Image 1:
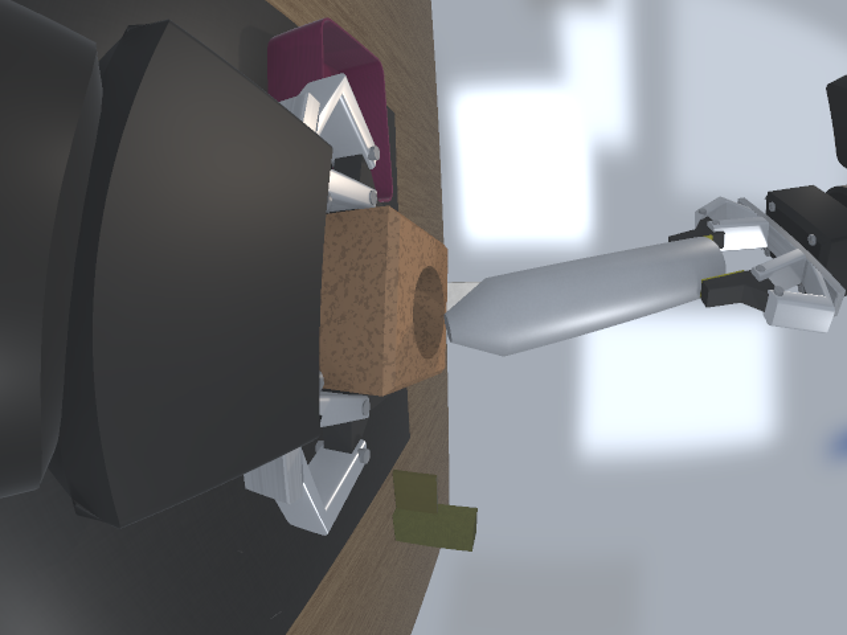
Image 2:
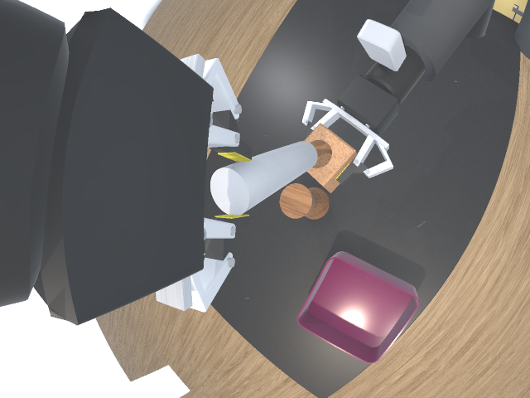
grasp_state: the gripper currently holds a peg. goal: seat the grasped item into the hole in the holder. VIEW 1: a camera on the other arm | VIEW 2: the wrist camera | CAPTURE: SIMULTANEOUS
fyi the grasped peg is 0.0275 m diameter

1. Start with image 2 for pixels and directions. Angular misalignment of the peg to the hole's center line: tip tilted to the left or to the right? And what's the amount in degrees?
Right, 7°
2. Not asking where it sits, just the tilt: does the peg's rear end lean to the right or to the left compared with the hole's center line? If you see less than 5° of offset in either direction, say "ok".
Left
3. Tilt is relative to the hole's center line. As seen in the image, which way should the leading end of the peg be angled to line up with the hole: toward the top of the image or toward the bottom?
bottom
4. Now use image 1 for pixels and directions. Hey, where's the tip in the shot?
(447, 328)
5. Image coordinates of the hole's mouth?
(430, 312)
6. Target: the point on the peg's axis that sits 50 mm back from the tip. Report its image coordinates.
(578, 297)
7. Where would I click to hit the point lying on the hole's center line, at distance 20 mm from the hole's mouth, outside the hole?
(491, 313)
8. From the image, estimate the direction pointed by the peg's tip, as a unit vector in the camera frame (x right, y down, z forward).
[-0.97, 0.22, -0.08]
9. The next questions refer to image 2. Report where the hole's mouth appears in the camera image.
(317, 153)
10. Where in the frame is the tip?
(309, 152)
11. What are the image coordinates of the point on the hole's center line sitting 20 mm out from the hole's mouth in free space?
(312, 146)
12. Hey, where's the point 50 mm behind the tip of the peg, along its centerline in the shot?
(288, 162)
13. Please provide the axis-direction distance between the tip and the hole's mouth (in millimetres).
5 mm
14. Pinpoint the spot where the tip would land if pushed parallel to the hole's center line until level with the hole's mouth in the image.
(311, 154)
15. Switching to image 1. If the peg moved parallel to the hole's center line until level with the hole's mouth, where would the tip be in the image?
(434, 327)
